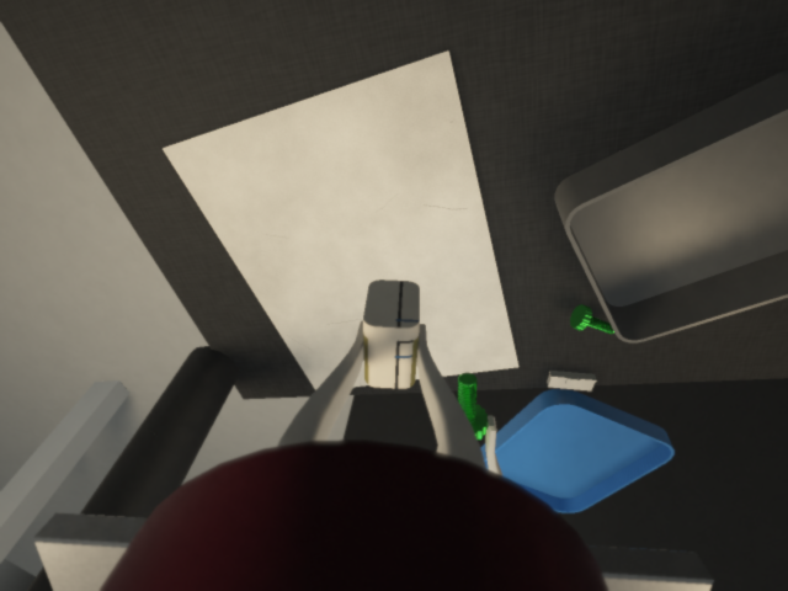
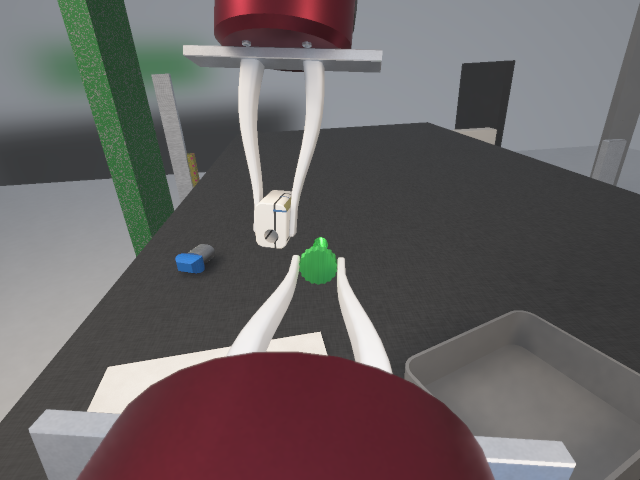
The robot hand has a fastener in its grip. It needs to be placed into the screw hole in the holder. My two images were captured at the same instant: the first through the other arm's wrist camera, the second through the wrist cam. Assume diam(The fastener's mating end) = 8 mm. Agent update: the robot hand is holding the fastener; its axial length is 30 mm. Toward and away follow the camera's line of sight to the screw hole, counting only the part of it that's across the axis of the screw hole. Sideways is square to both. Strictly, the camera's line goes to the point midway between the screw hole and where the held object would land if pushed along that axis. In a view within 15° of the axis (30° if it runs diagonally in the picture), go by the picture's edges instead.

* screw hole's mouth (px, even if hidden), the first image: (392, 351)
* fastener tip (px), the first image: (467, 378)
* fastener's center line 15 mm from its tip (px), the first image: (467, 402)
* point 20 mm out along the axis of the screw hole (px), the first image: (391, 384)
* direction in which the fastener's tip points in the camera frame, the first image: [-0.08, -0.82, -0.57]
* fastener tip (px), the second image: (320, 243)
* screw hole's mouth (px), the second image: (271, 236)
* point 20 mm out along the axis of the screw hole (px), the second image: (261, 249)
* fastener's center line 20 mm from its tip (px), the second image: (319, 258)
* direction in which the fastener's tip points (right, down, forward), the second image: [0.04, -0.39, 0.92]
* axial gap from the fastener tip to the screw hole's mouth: 10.7 mm
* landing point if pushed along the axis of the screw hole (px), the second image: (323, 236)
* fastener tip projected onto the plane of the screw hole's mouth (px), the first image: (470, 360)

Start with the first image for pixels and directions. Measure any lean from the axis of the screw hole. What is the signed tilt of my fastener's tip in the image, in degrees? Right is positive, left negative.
-6°

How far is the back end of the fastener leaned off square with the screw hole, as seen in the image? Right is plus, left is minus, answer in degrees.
6°

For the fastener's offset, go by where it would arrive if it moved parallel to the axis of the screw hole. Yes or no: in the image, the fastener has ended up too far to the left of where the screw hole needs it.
No

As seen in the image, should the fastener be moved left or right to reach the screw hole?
Left
